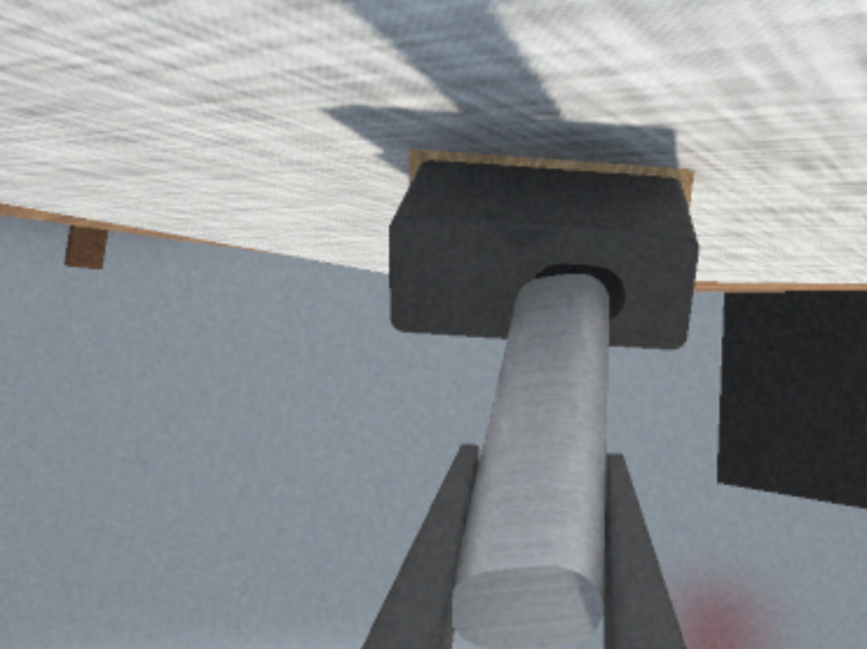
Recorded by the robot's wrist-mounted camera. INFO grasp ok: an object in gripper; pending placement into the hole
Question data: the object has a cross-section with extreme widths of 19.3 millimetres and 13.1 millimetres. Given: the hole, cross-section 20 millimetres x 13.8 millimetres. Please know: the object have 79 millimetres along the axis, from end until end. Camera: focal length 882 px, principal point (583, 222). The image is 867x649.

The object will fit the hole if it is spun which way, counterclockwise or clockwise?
clockwise

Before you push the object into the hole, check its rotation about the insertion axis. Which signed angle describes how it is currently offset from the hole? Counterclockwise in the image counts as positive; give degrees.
+14°

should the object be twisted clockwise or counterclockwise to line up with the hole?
clockwise

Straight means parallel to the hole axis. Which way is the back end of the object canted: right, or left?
It's canted left.

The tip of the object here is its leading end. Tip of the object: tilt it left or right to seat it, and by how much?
Left by 2°

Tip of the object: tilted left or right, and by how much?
Right by 2°

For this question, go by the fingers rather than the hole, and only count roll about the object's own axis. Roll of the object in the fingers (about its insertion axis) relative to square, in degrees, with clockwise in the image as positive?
-14°

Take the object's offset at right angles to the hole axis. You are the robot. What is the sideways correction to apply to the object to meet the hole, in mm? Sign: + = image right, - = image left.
+3.1 mm
